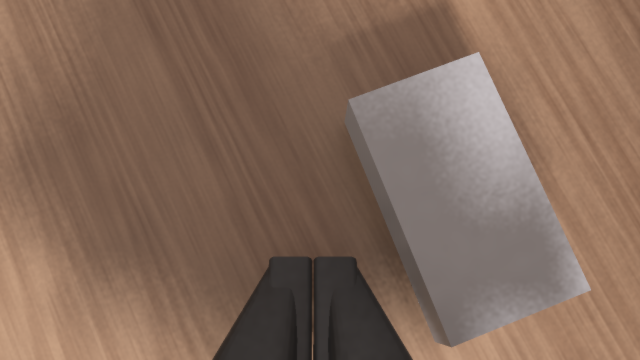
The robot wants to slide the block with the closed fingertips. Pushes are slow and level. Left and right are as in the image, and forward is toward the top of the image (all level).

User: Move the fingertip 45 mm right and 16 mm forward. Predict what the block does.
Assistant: It slides, and turns counterclockwise by about 55° (seen from above).

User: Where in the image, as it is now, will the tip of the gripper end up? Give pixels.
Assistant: (530, 203)

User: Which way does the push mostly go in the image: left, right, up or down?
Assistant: right

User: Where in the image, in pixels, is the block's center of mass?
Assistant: (456, 198)

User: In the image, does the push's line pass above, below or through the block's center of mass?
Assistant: Below it

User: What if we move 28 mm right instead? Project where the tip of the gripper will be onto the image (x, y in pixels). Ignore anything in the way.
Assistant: (451, 280)
